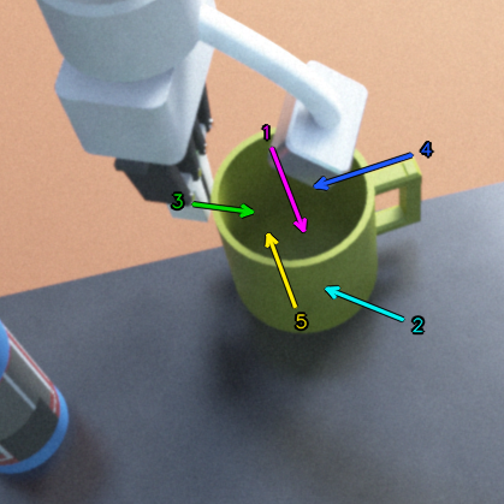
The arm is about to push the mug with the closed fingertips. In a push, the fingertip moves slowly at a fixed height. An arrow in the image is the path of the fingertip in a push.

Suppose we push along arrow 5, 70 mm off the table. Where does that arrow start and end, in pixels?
From (295, 306) to (268, 235)

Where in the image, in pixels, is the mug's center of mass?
(310, 235)

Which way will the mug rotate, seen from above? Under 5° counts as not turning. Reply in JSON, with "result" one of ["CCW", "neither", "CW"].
{"result": "CW"}
